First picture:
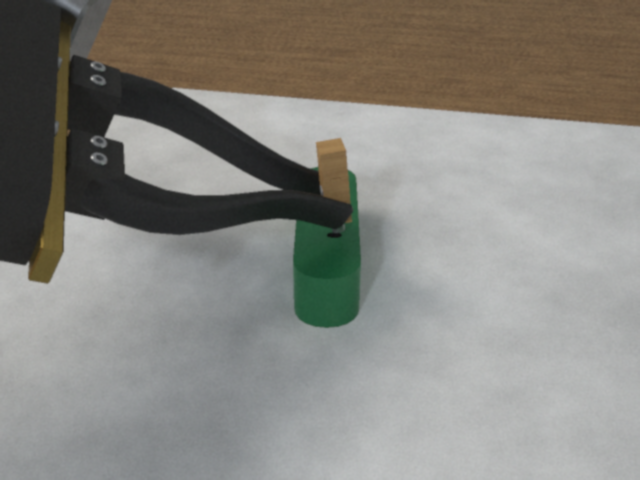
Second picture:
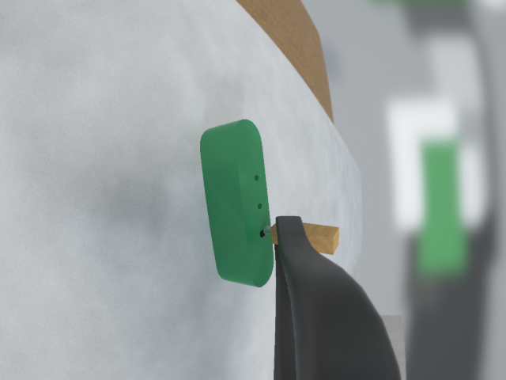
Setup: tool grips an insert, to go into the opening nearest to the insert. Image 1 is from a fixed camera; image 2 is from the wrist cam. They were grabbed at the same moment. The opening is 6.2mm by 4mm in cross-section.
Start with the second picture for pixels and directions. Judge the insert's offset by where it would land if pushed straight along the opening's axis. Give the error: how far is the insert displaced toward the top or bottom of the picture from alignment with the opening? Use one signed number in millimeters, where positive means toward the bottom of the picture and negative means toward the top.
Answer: -2.2 mm

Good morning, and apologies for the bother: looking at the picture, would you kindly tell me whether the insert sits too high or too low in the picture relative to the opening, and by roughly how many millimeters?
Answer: Too high, by 2.2 mm

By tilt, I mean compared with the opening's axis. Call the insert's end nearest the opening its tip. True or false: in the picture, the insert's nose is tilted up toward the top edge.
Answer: True

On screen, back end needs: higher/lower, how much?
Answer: Higher, 6.6°

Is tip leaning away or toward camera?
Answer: away

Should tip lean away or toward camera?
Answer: toward

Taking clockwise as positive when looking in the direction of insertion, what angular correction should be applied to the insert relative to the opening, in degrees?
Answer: 11.1°

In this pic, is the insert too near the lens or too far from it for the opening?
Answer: Too far
